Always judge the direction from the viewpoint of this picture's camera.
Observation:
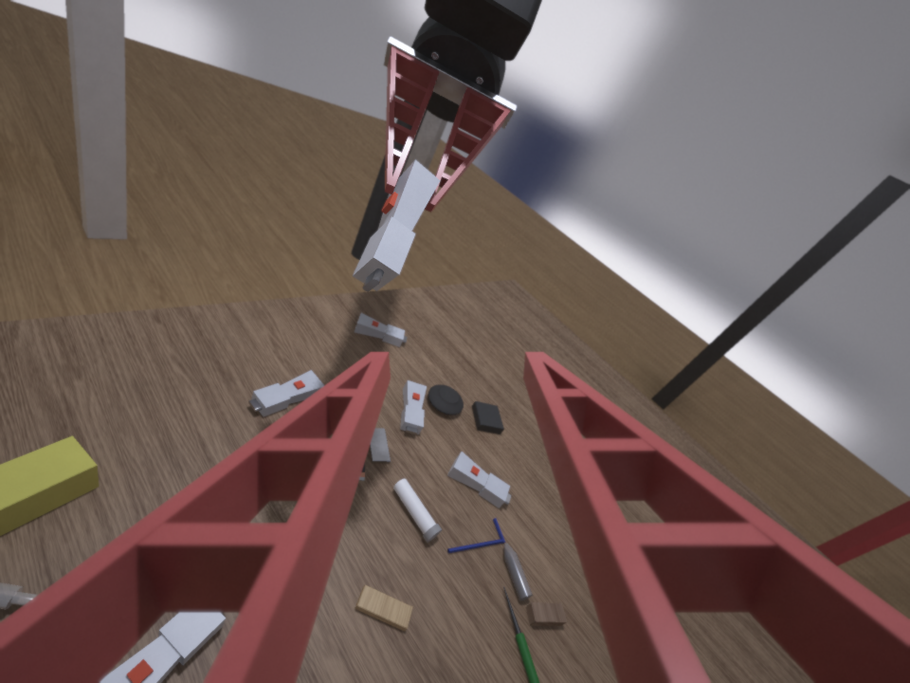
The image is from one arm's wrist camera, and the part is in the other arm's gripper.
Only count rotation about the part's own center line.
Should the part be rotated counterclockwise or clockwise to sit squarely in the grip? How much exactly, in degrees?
Counterclockwise, 17°
